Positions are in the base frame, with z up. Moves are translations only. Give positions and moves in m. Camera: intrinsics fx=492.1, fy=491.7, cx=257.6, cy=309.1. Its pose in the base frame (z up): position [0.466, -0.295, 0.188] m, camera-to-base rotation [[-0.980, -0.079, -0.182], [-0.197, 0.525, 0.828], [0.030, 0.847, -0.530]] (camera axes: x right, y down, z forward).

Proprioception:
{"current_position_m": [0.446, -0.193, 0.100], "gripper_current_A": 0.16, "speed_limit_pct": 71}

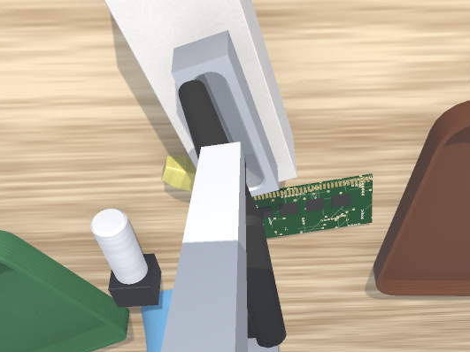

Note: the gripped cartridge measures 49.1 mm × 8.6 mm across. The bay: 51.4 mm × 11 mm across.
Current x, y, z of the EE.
[0.446, -0.193, 0.100]
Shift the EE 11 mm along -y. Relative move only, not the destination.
[0.000, -0.011, 0.000]
